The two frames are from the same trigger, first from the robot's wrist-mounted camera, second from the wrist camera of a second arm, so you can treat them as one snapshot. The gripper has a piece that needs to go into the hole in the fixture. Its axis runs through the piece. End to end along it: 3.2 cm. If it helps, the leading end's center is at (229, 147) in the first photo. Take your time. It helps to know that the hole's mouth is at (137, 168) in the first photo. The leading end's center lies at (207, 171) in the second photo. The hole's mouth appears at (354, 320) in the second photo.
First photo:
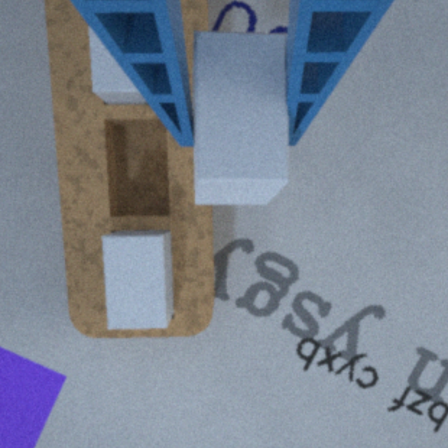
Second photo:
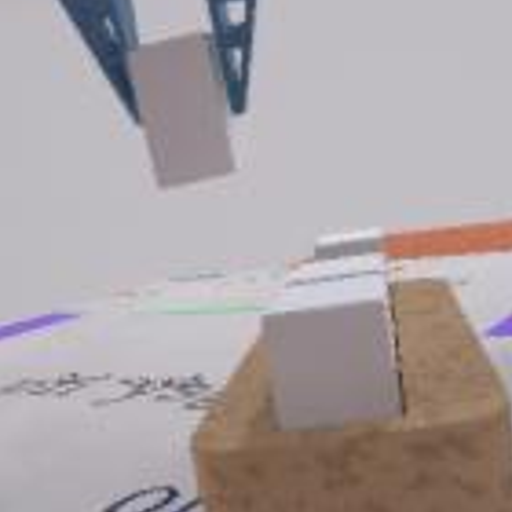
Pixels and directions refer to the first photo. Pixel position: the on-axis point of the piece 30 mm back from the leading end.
(241, 109)

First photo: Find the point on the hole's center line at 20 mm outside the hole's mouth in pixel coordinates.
(127, 164)

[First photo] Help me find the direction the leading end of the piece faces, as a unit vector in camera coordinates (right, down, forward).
[-0.12, -0.06, 0.99]

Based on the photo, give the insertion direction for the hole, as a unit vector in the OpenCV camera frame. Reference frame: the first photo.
[-0.05, -0.21, 0.98]

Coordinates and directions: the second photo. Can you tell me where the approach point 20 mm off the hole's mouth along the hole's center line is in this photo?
(342, 238)

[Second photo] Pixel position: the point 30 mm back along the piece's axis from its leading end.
(178, 47)

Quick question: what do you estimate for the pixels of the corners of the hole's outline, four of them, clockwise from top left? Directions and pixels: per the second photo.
(318, 314), (394, 304), (396, 326), (309, 338)

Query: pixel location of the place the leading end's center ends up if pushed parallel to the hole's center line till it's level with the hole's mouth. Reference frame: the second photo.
(234, 338)

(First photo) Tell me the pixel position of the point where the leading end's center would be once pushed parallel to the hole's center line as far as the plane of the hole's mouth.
(228, 159)

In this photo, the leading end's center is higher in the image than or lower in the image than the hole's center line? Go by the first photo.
Higher

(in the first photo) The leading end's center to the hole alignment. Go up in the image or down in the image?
Down

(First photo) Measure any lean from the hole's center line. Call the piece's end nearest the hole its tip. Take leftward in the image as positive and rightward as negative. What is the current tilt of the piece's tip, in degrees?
4.0°

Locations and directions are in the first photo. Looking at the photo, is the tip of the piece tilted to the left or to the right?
To the left.

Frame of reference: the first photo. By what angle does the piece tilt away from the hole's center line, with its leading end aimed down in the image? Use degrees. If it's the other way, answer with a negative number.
8.4
